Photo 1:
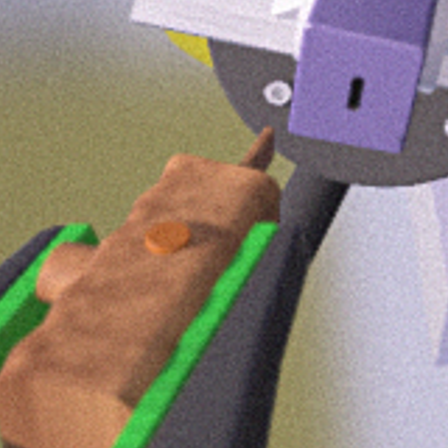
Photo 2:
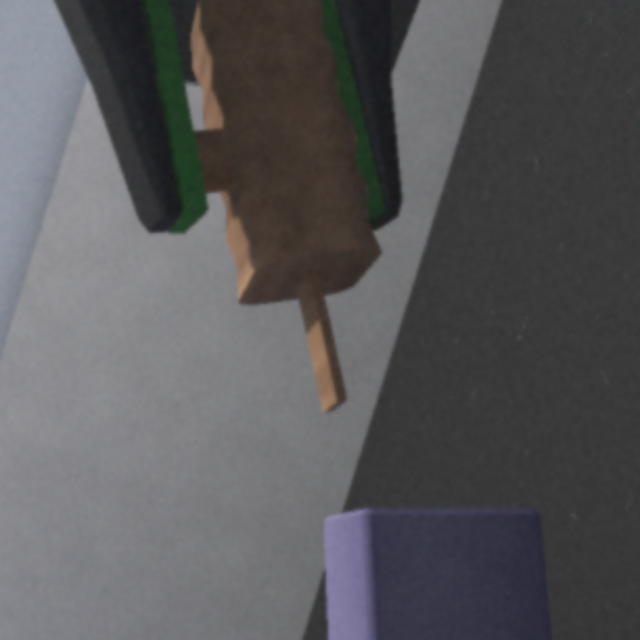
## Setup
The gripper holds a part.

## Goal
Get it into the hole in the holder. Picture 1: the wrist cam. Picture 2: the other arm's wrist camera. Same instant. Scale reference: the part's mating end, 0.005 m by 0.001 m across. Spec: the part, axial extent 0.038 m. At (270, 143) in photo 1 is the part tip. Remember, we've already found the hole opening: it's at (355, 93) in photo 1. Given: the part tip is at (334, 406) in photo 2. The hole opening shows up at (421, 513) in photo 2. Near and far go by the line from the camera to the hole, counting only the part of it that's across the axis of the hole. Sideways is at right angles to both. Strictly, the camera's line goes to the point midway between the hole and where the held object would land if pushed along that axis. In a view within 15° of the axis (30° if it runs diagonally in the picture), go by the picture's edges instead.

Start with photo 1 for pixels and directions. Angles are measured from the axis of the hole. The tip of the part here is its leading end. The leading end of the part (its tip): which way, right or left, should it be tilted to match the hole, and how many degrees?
Left, 9.3°
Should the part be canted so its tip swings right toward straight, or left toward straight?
Left
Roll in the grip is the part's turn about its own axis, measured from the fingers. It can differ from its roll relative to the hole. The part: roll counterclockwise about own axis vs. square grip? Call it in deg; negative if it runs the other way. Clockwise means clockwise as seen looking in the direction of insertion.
-17.9
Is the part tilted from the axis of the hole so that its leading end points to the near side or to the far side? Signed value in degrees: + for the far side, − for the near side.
+1.8
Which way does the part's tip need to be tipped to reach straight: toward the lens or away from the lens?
Toward the lens, by 1.8°.
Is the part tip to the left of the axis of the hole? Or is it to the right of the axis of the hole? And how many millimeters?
7 mm left
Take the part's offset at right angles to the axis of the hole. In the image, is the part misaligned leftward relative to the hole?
Yes
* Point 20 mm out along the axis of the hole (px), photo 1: (320, 214)
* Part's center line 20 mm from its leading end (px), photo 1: (182, 268)
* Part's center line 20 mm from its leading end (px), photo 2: (287, 186)
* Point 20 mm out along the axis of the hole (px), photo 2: (406, 280)
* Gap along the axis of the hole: 9 mm
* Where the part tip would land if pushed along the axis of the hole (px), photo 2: (339, 512)
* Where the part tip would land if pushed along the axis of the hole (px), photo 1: (288, 95)
